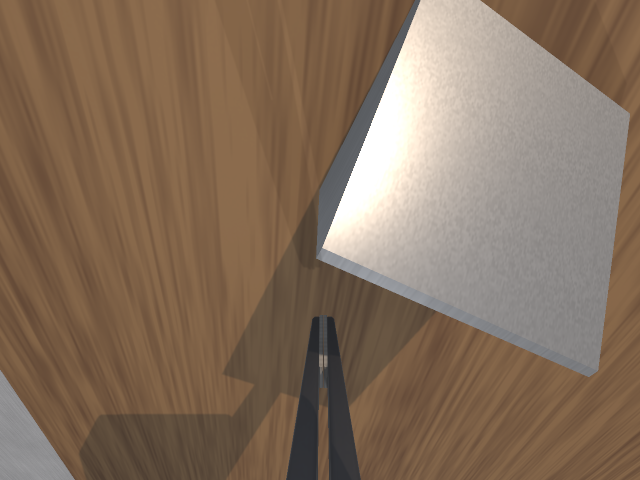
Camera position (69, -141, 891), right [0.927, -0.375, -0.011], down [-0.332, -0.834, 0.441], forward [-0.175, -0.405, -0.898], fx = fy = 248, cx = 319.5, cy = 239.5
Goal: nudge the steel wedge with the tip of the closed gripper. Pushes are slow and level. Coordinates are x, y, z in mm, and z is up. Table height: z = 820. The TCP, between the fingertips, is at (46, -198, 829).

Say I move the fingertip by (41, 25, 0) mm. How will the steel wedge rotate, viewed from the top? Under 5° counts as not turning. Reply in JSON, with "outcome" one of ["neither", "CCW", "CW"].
{"outcome": "neither"}

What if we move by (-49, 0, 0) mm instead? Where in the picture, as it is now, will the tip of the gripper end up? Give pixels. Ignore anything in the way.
(199, 361)

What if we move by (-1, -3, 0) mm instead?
(324, 331)
